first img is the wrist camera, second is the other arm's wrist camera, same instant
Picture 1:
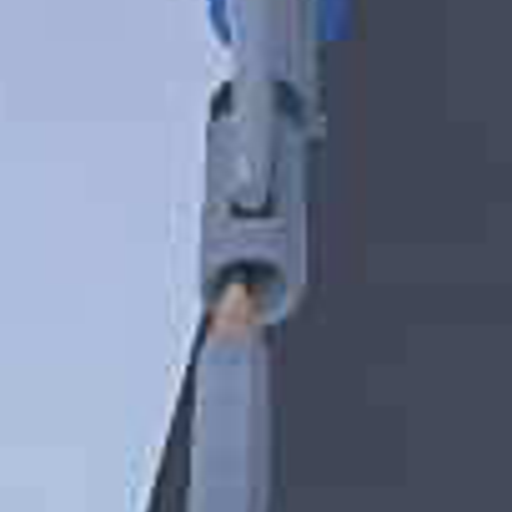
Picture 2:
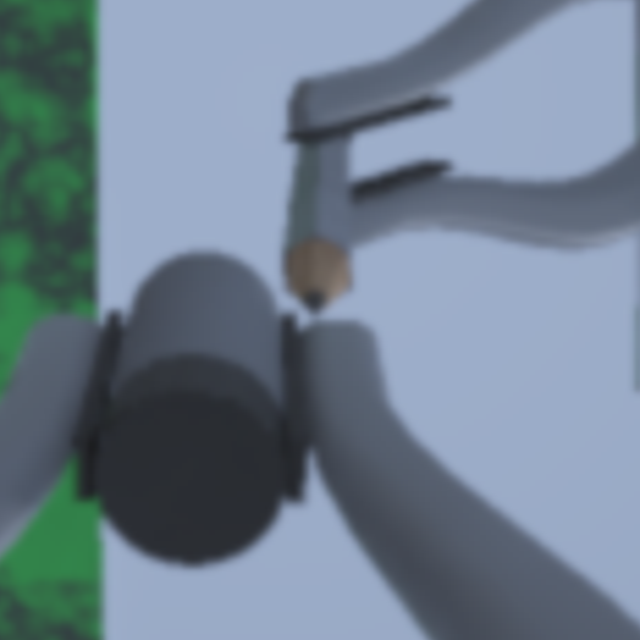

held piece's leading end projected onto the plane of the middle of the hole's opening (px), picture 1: [238, 232]
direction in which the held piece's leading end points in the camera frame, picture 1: [0.00, -0.76, 0.64]
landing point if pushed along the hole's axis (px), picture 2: [317, 334]
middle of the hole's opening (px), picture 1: [251, 292]
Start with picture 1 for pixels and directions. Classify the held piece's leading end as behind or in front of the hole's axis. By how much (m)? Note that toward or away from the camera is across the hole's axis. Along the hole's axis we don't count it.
0.0092 m in front
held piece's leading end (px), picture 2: [314, 312]
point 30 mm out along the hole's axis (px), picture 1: [246, 497]
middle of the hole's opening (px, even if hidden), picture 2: [204, 322]
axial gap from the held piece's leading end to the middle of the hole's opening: 0.0064 m
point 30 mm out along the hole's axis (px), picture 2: [212, 232]
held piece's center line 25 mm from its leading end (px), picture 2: [319, 239]
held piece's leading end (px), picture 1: [236, 272]
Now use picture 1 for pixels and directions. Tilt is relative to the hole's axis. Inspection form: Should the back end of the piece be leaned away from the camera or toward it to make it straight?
The back end should be leaned 3° away from the camera.
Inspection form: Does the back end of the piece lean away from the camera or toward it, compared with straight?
The back end leans 3° toward the camera.
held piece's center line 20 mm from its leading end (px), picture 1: [231, 404]
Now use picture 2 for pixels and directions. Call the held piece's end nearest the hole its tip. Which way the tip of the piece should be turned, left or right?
It should be turned to the right.
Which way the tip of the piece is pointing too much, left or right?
It points too much to the left.
